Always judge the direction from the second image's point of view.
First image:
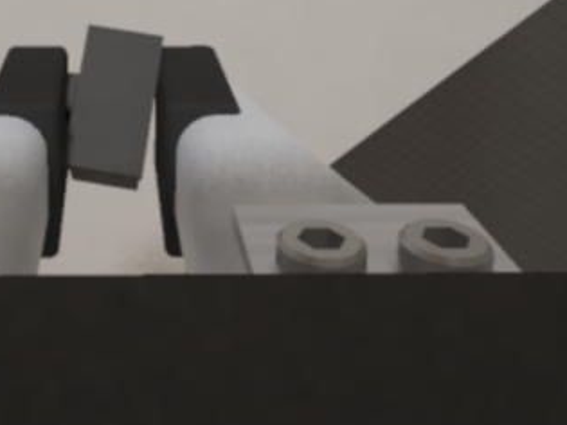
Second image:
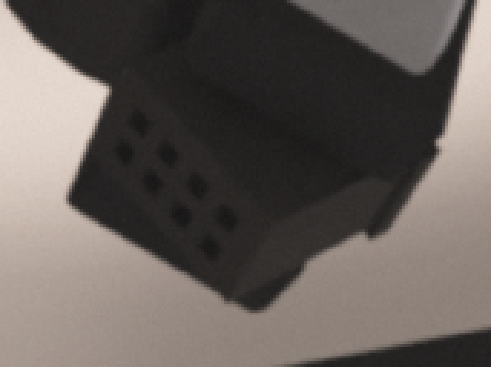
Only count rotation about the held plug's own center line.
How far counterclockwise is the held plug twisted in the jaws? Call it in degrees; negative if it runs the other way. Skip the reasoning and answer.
10
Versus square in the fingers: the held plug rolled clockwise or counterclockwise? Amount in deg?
Counterclockwise, 10 deg
